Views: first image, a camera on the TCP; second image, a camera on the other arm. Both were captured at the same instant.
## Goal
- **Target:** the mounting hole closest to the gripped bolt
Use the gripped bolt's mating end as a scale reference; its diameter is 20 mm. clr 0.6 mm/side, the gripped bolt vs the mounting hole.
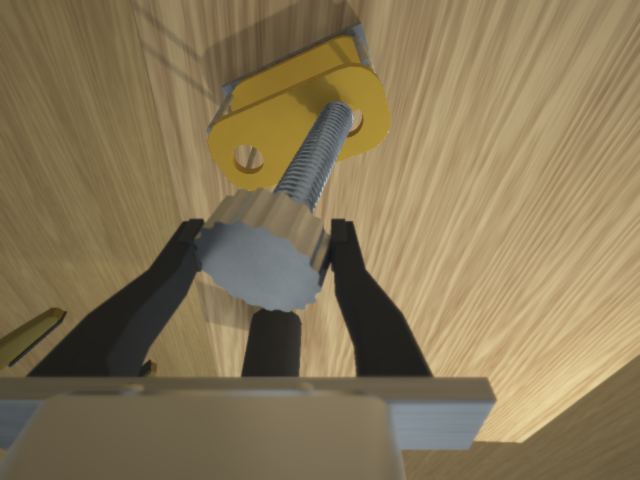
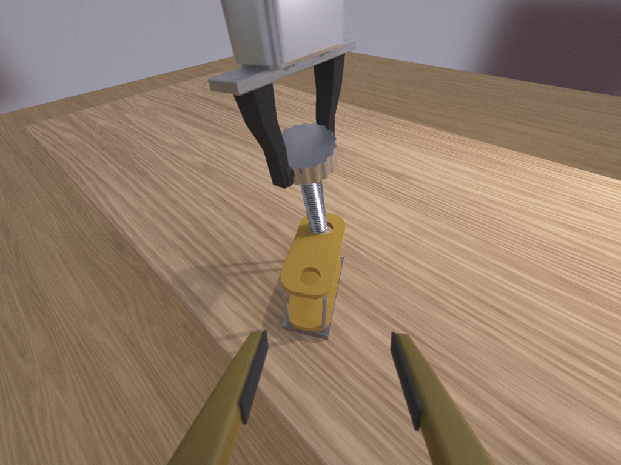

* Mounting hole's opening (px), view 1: (345, 121)
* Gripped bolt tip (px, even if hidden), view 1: (337, 116)
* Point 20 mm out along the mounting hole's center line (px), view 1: (347, 135)
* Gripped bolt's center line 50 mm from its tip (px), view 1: (314, 161)
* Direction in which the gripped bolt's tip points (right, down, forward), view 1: [0.27, -0.69, 0.67]
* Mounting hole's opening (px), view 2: (324, 227)
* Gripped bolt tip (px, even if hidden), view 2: (318, 227)
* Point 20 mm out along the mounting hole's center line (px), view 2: (324, 214)
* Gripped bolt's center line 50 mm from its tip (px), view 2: (314, 201)
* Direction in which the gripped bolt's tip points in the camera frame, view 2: [0.11, 0.47, 0.87]
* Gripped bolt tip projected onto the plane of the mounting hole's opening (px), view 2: (318, 228)
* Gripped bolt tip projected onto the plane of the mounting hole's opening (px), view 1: (337, 114)
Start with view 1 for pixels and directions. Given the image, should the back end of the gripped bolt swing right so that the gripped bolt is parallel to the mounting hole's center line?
Yes
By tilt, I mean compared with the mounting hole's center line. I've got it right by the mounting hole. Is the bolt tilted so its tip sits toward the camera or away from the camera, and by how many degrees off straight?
Tip toward the camera, 2°
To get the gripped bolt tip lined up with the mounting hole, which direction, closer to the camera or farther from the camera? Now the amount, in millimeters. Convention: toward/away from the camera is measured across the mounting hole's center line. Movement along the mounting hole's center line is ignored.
Farther, 4.9 mm
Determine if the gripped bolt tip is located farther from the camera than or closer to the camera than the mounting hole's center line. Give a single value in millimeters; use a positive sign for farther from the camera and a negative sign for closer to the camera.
-4.9
